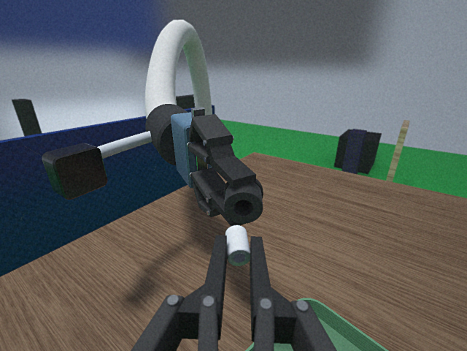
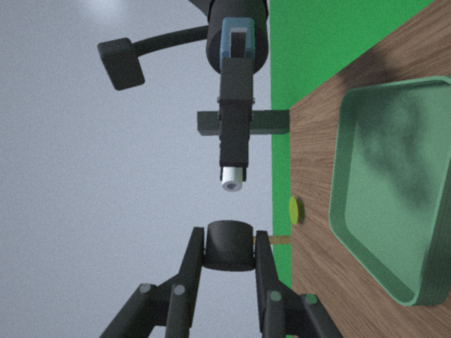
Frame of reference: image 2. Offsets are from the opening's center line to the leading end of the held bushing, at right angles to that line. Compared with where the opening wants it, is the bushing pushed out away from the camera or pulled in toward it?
Pulled in

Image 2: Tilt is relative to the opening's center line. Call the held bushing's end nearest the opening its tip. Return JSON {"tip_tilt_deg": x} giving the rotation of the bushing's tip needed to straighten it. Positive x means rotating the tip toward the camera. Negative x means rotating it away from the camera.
{"tip_tilt_deg": -7}

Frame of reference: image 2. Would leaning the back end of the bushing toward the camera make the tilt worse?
No
